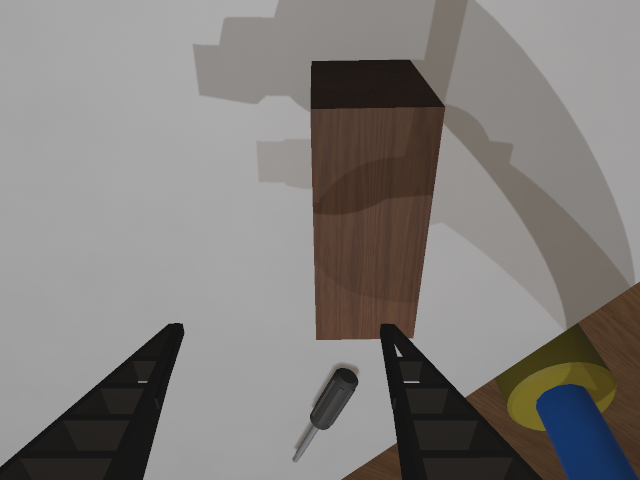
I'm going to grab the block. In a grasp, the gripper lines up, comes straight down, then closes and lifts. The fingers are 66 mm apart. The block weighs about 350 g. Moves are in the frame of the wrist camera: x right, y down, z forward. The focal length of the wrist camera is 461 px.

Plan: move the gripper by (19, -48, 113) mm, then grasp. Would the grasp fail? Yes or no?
Yes

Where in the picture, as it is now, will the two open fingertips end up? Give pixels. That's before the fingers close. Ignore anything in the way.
(273, 208) and (386, 208)
